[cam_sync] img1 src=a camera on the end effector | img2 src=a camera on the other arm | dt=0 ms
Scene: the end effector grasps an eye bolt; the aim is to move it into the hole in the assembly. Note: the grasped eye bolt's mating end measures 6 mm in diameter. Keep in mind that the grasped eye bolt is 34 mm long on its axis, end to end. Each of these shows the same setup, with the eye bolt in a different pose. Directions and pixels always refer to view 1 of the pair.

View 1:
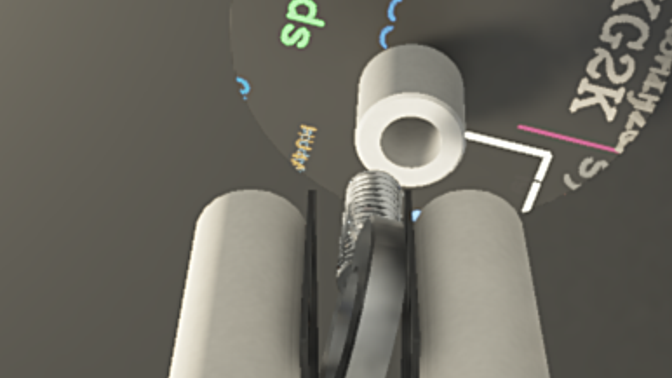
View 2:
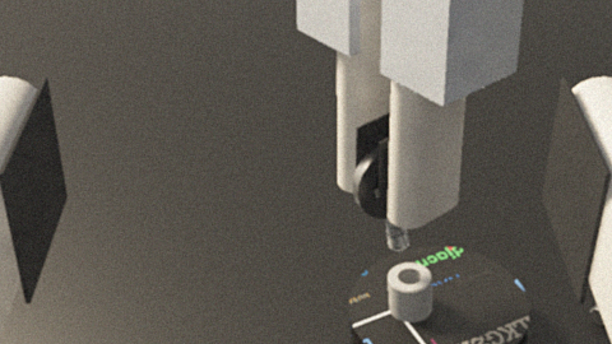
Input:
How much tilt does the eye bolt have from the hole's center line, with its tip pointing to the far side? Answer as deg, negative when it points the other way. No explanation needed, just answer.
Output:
-3
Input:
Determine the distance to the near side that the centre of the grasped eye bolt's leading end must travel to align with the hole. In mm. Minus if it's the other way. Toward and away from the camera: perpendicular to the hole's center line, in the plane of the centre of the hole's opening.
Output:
+0.3
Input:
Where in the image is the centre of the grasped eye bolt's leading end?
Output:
(375, 190)
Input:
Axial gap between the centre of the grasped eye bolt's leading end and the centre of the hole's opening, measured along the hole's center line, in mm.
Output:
9.3 mm

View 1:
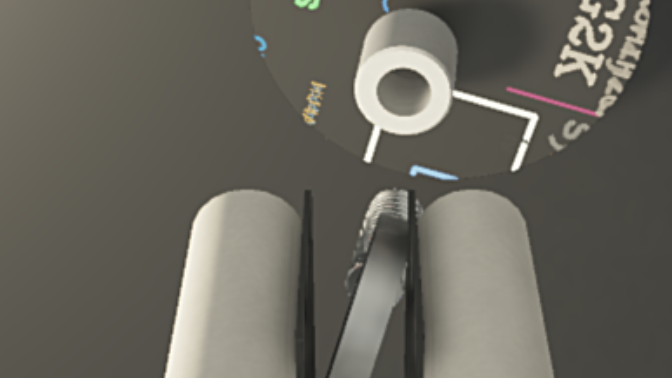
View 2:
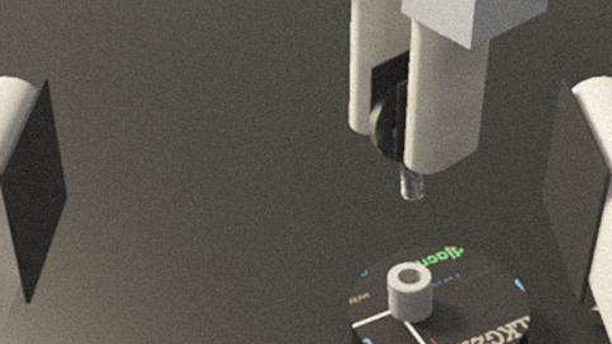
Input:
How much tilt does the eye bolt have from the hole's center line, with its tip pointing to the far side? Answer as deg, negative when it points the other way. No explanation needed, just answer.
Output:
+2
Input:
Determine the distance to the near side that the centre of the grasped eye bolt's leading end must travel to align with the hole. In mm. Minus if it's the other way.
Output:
-0.9
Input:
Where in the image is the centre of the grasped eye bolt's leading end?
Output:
(397, 211)
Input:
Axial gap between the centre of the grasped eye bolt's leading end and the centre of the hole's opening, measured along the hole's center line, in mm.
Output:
28.9 mm

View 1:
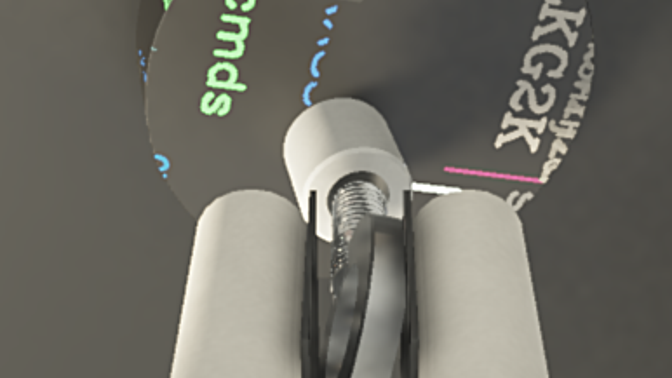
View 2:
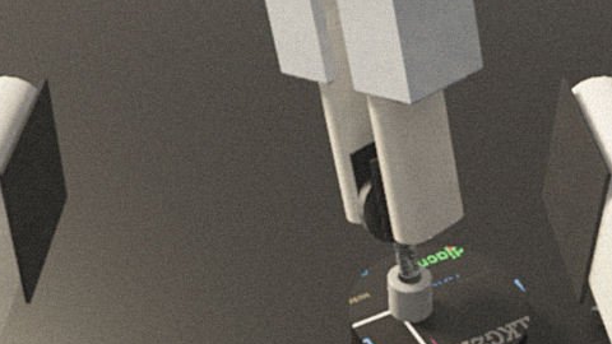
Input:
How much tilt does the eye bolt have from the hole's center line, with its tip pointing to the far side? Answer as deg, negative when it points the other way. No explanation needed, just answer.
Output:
+4
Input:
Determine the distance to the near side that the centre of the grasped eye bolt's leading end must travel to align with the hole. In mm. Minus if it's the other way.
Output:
-0.2
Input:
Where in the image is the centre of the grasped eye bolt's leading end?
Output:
(359, 203)
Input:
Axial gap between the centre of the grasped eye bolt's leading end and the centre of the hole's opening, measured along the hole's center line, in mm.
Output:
1.3 mm

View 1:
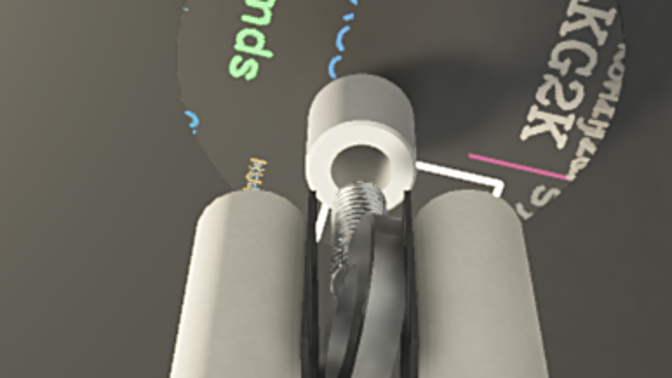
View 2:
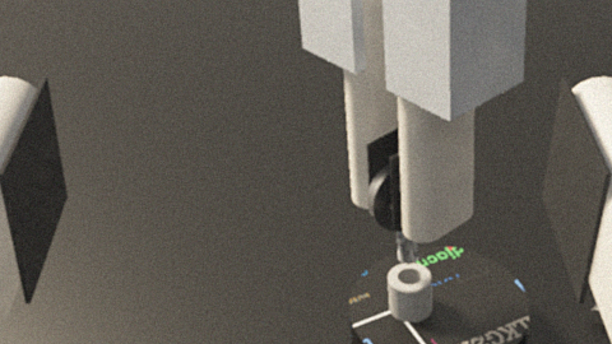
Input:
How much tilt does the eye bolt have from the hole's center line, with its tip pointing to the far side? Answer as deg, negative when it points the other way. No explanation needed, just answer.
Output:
0
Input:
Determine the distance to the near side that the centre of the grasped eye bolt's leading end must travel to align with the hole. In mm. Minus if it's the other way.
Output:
+0.1
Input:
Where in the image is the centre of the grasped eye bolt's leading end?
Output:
(359, 203)
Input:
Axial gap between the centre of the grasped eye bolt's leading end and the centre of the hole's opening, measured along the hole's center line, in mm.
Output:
6.7 mm
